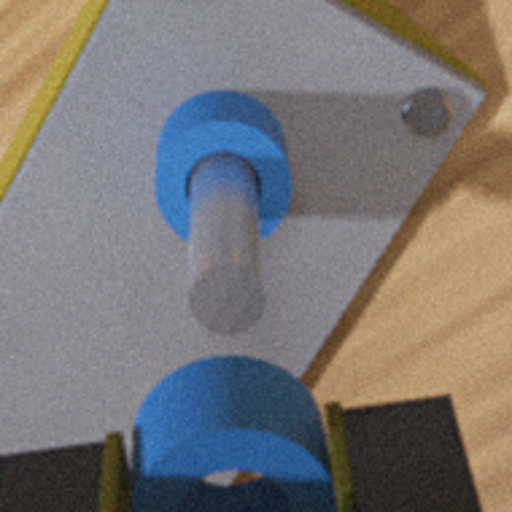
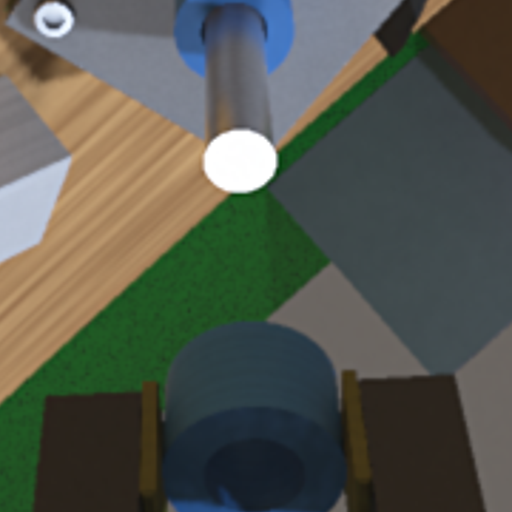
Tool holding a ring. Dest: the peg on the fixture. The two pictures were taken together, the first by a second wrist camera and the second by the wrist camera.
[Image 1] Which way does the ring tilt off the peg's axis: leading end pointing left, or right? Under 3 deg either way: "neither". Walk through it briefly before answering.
Leading end at (229, 439)
10 mm back along its center line: (233, 502)
If it were straight, that would be at (230, 498)
The difference has a component of 2.9 px right
At about 12.52 px/mm, that's 2.9 / 12.52 = 0.2 mm
Its back end leans asin(0.2 / 10) = 1° that way, so its leading end points left
=> neither
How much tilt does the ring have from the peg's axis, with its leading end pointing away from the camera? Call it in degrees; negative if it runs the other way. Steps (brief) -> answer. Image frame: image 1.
If it were straight, the ring would be seen about 28° from end-on
It's seen about 31° from end-on
Its back end leans 31 - 28 = 3° away from the camera, so its leading end points towards the camera
=> -3
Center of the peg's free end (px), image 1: (227, 300)
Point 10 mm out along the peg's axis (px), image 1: (228, 341)
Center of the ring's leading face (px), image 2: (251, 387)
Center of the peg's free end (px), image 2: (240, 161)
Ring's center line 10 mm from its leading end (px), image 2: (253, 458)
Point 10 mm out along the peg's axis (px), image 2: (242, 210)
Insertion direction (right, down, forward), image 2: [-0.09, -0.63, 0.77]
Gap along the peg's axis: 35.6 mm
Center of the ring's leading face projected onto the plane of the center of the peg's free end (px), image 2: (240, 183)
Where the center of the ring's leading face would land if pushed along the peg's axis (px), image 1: (223, 273)
